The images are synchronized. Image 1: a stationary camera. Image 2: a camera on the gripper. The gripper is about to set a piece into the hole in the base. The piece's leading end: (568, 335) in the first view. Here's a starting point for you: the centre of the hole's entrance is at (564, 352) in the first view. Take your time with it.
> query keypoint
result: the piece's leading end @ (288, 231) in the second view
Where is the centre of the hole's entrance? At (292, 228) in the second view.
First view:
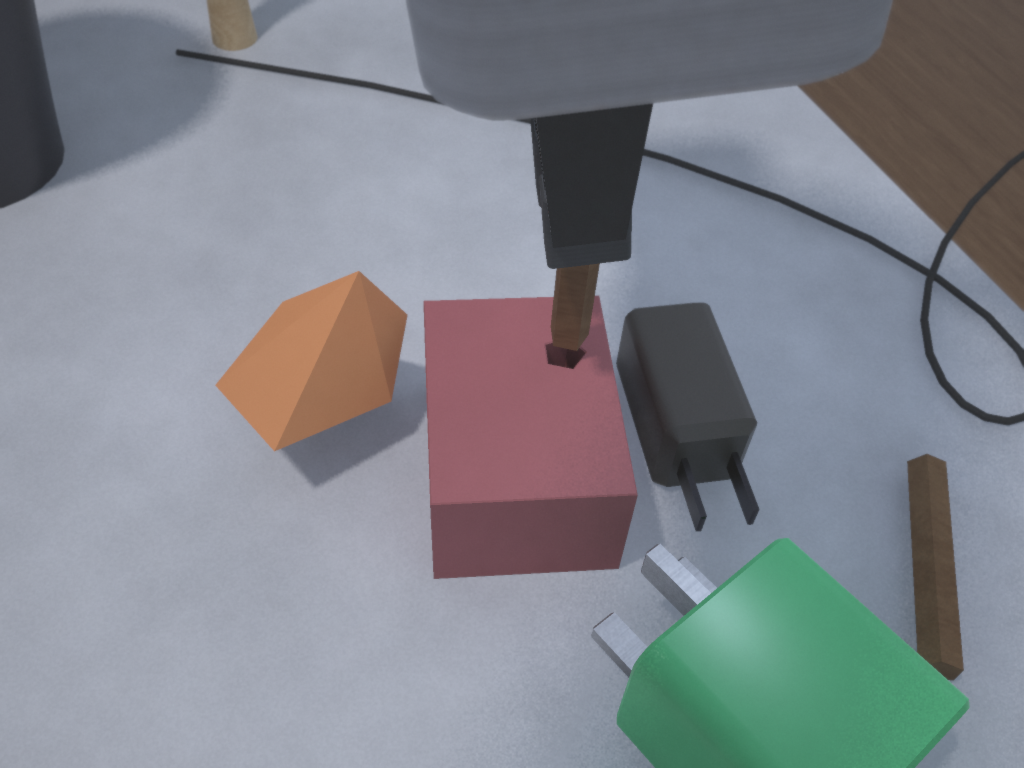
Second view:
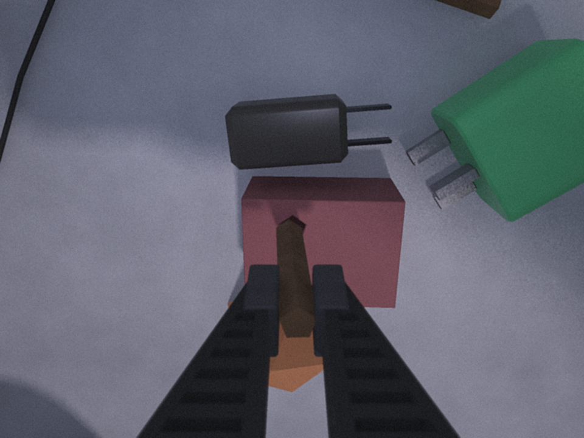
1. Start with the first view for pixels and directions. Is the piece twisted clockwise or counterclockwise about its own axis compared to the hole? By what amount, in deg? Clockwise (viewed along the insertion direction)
0°
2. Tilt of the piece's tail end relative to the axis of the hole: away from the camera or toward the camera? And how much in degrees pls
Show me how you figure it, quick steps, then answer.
If it were straight, the piece would be seen about 42° from end-on
It's seen about 37° from end-on
Its tail end leans 42 - 37 = 5° toward the camera, so its tip points away from the camera
Answer: Toward, 5°
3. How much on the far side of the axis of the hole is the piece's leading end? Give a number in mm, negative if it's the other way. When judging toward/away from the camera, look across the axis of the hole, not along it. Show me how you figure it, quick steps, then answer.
The first view: tip at (568, 335), hole at (564, 352)
The second view: tip at (288, 231), hole at (292, 228)
Let g be the gap along the axis, d the offset away from the first view's camera, and s the offset to the right in the first view
s ≈ 0.5 mm
In the first view it looks 4.1 mm out along the axis: 0.66 g + 0.75 d = 4.1
In the second view it looks -1.3 mm across the axis (right is positive): -0.99 d + 0.11 s = -1.3
Solving: g = 4.7 mm, d = 1.4 mm
Answer: 1.4
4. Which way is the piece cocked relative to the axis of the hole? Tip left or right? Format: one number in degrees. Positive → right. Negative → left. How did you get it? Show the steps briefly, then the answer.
Tip at (568, 335)
20 mm back along its center line: (575, 280)
If it were straight, that would be at (576, 273)
The difference has a component of 0.1 px right
At about 4.61 px/mm, that's 0.1 / 4.61 = 0.0 mm
Its tail end leans asin(0.0 / 20) = 0° that way
Answer: 0
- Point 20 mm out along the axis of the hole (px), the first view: (571, 293)
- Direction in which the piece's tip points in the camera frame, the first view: [-0.03, 0.56, 0.83]
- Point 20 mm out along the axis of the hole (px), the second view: (290, 251)
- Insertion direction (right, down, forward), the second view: [0.04, -0.35, 0.94]
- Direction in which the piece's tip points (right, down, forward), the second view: [-0.05, -0.37, 0.93]
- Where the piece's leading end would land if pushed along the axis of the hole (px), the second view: (289, 226)
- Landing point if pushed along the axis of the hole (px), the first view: (566, 348)
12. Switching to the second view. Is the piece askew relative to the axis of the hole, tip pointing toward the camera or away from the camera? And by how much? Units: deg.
0°
